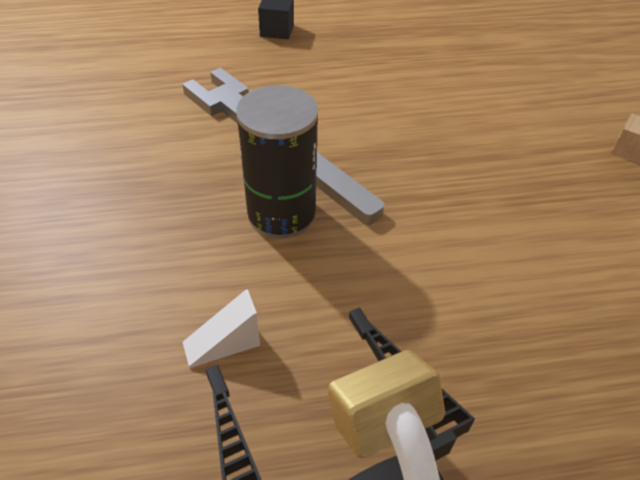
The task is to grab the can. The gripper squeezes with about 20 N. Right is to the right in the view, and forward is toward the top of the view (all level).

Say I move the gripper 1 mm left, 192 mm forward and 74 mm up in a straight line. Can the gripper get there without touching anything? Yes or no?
Yes
